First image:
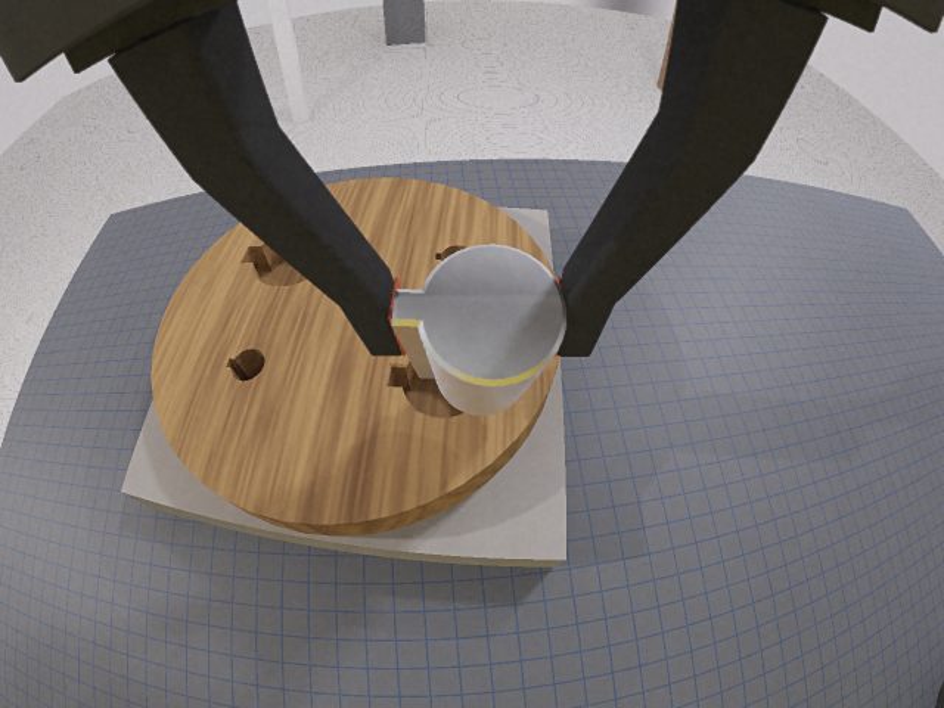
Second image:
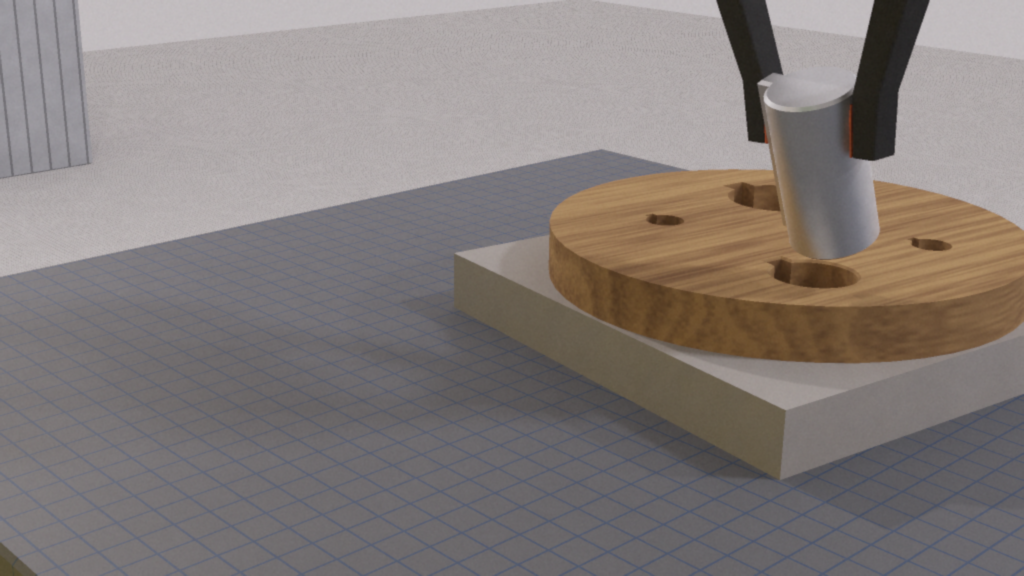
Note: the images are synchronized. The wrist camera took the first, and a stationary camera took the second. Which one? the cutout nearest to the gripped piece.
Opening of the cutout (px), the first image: (443, 378)
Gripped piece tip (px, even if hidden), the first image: (481, 369)
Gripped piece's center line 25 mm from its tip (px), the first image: (484, 352)
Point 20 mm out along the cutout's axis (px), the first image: (441, 350)
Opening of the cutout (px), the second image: (813, 273)
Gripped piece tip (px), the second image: (834, 237)
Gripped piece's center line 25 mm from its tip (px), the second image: (825, 180)
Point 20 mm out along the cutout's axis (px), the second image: (817, 224)
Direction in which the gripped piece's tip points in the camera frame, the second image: [0.26, 0.82, 0.51]
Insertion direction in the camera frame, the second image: [-0.01, 0.95, 0.32]
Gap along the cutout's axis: 20 mm
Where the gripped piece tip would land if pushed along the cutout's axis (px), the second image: (829, 287)
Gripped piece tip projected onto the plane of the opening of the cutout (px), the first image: (480, 396)
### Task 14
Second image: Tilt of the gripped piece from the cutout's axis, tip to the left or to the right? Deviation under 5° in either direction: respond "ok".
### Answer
Right
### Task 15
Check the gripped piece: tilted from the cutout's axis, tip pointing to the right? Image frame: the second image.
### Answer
Yes
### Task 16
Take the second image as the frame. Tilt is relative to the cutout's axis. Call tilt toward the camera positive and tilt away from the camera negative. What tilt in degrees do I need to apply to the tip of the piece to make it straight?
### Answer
+16°
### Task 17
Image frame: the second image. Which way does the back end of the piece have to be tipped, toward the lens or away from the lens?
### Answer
Away from the lens
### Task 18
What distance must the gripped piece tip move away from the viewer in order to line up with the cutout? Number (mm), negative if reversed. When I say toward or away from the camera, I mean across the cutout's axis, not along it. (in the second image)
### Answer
+16
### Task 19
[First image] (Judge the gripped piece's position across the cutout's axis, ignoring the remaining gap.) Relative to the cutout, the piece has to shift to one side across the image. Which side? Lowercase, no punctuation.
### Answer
left
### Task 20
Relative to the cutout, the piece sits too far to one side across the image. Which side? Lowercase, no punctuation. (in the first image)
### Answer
right
